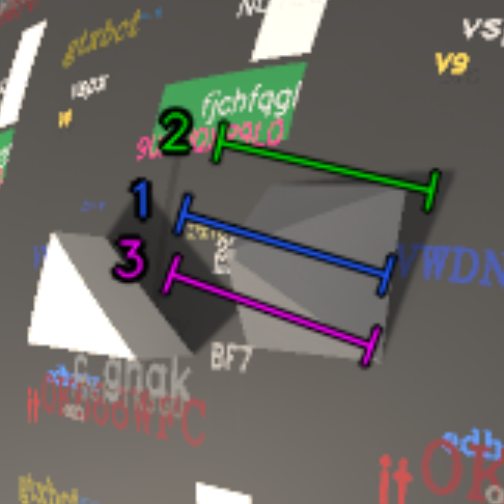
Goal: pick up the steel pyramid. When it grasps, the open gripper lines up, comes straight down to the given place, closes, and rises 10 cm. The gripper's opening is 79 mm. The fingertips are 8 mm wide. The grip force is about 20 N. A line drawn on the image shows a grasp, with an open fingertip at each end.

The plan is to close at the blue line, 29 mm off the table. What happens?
It slips out of the fingers as they lift.
